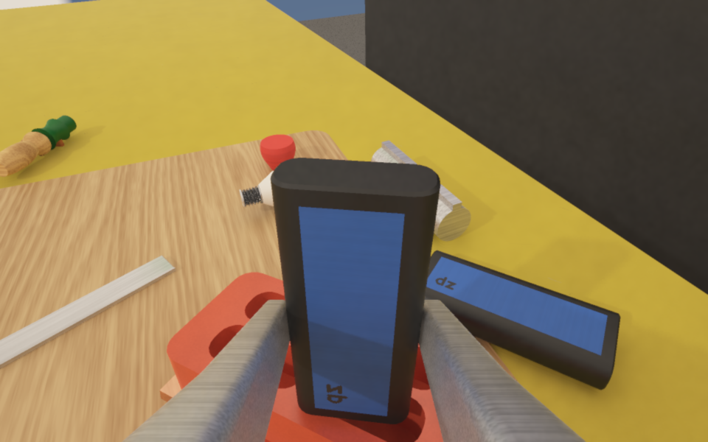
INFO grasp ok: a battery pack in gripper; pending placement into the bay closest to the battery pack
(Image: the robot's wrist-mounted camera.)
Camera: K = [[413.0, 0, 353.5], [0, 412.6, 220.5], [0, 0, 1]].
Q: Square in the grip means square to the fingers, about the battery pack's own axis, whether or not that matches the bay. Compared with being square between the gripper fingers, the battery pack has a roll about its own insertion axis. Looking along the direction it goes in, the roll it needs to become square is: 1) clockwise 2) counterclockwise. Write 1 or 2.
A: 2
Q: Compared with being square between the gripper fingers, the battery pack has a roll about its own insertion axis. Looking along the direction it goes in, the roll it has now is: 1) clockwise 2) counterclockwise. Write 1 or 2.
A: 1
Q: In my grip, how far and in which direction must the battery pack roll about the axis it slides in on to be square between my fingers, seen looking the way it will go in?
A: 6.9° counterclockwise
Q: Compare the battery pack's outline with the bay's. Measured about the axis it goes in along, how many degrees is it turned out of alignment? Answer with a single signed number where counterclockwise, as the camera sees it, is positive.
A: +19.4 degrees
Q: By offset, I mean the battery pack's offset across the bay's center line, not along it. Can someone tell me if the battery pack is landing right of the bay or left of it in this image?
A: It's landing left of it.
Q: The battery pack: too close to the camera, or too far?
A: Too far
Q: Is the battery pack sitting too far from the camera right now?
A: Yes
